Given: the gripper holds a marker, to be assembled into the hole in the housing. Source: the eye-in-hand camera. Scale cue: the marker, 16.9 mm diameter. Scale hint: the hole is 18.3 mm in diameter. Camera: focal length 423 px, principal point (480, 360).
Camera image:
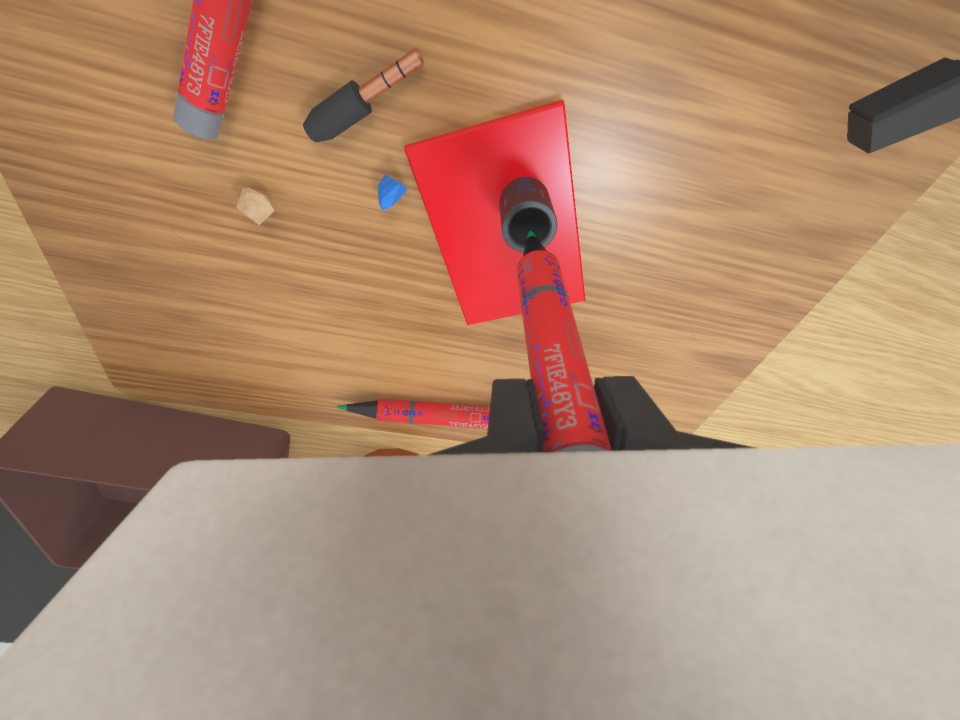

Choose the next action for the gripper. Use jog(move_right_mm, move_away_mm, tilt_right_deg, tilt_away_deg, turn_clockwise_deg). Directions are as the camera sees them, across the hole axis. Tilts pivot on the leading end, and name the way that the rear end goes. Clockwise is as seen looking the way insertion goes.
jog(0.0, 0.0, 0, 0, 0)
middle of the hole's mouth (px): (529, 228)
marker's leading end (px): (530, 232)
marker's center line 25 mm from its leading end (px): (536, 262)
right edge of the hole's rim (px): (549, 223)
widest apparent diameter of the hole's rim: 42 px
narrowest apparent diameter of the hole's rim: 37 px
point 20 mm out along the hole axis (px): (534, 250)
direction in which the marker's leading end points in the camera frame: [-0.01, -0.69, 0.73]
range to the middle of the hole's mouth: 20.0 cm
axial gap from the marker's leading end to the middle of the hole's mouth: 0.0040 m
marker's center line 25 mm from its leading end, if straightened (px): (536, 262)
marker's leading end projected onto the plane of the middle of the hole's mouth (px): (529, 228)
